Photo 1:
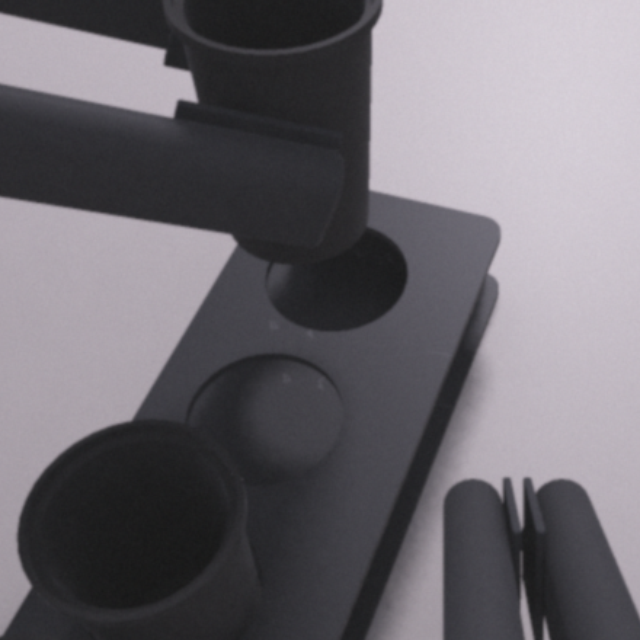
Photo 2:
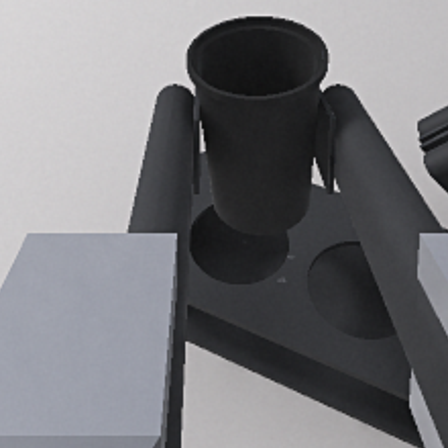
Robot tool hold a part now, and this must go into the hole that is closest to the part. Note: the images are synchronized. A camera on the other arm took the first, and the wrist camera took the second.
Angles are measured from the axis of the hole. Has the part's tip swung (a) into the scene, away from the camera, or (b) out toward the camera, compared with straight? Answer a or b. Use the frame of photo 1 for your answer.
b
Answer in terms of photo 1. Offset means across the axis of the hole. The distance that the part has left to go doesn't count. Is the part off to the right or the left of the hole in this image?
The left
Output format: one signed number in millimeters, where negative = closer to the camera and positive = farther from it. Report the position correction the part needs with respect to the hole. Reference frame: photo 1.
4.8
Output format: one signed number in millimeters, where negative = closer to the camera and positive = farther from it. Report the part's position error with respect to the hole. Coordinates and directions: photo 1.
-4.8
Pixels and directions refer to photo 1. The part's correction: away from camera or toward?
Away from the camera.
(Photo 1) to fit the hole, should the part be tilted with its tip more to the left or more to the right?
right
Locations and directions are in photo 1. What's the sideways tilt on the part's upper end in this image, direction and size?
Right, 3°
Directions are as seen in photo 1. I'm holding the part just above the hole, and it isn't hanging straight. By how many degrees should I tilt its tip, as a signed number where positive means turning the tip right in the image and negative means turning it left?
3°
